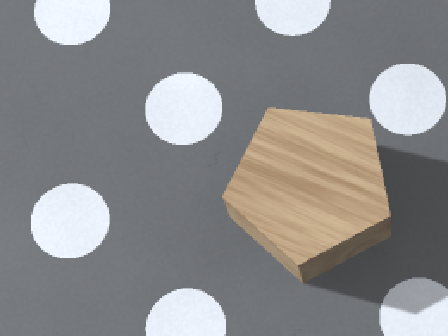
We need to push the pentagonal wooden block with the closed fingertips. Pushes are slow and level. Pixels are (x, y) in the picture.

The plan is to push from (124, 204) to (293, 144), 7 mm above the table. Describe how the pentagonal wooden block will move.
It slides, and turns clockwise by about 20° (seen from above).
